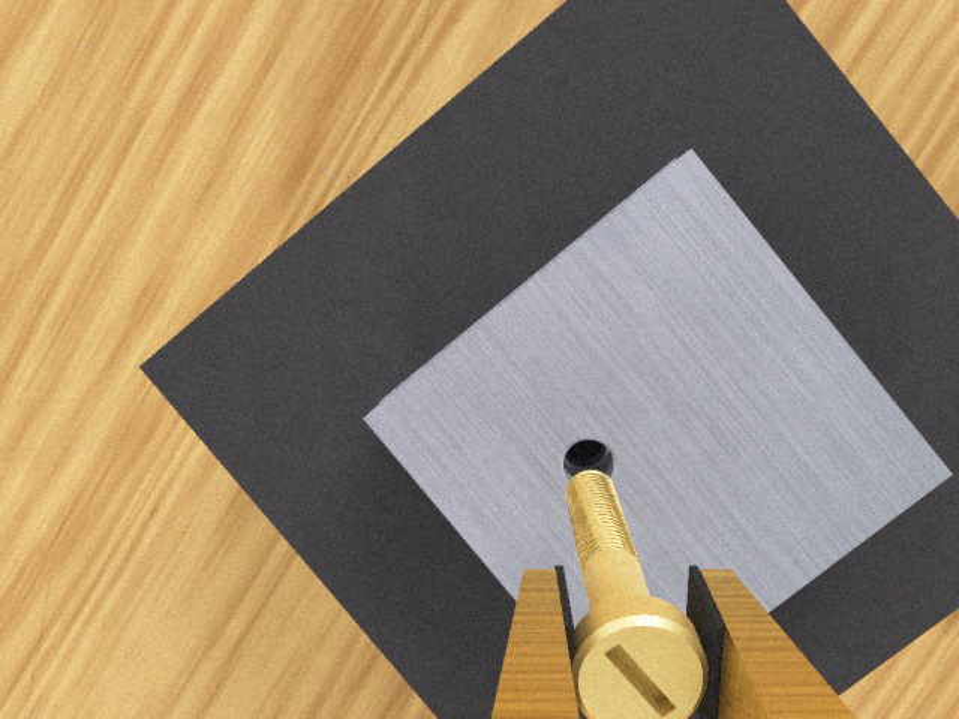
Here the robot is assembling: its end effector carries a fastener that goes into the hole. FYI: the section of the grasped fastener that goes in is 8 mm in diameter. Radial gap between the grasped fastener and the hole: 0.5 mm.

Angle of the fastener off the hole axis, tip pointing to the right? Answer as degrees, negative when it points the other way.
-3
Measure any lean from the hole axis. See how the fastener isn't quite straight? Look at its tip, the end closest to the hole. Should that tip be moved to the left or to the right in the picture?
Right
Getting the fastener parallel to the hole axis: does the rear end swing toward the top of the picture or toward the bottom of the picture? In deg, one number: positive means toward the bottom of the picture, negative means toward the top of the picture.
-9
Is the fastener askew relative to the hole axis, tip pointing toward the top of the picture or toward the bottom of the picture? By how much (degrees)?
9° up
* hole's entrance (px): (588, 465)
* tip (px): (590, 492)
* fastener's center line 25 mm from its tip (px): (609, 564)
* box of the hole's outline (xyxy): [563, 440, 614, 489]
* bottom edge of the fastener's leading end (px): (589, 514)
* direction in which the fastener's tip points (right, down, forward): [0.00, -0.27, 0.96]
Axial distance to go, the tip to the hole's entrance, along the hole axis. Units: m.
Can't tell exactly from nearly end-on: roughly 0.0130 to 0.0320 m. A side view would settle it.
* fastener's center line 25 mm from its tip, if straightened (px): (600, 536)
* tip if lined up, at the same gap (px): (595, 488)
